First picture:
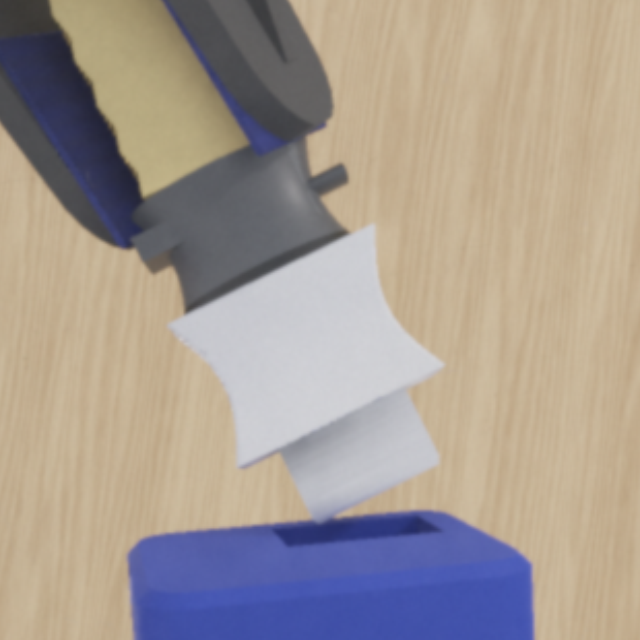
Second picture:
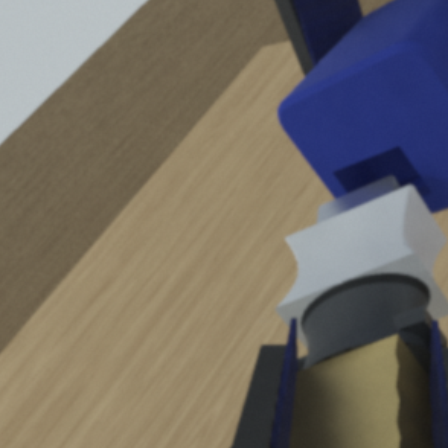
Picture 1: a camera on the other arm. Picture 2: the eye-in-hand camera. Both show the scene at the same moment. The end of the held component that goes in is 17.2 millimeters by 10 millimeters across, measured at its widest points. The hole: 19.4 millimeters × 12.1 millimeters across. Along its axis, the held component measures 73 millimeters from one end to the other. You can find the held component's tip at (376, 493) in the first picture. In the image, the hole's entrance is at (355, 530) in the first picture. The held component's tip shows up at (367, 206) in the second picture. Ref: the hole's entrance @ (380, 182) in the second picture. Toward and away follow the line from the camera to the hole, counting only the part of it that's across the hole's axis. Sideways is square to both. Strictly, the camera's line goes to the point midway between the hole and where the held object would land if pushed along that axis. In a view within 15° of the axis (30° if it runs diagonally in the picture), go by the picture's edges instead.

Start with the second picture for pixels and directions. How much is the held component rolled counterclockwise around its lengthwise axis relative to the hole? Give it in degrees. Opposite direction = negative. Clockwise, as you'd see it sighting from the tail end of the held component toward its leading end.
-9
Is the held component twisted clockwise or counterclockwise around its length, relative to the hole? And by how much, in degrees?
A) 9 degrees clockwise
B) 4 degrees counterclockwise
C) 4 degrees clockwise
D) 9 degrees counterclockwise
A
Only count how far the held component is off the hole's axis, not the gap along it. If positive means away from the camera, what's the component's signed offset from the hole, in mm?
+4.1 mm
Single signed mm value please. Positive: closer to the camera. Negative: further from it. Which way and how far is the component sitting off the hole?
-4.1
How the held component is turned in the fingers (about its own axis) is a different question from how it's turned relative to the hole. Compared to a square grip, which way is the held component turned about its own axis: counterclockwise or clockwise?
counterclockwise
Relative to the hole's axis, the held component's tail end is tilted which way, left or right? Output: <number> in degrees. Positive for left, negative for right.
-20
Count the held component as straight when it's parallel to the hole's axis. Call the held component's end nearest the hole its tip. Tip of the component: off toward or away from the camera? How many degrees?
Away, 14°
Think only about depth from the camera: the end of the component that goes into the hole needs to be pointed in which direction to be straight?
Toward the camera
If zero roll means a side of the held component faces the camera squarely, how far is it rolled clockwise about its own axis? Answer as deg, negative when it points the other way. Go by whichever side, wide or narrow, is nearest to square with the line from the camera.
-29
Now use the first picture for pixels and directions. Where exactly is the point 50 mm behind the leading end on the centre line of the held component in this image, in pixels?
(201, 141)
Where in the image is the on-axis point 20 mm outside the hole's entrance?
(347, 369)
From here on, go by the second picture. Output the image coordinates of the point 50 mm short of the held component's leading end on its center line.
(362, 406)
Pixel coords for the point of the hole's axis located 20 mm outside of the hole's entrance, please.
(337, 244)
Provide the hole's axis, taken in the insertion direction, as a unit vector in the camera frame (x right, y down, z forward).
[0.41, -0.54, 0.73]
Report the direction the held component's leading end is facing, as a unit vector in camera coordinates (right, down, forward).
[0.00, -0.54, 0.84]
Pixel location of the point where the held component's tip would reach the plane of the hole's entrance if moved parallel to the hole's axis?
(375, 195)
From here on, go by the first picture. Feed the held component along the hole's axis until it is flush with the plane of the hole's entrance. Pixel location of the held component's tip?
(378, 524)
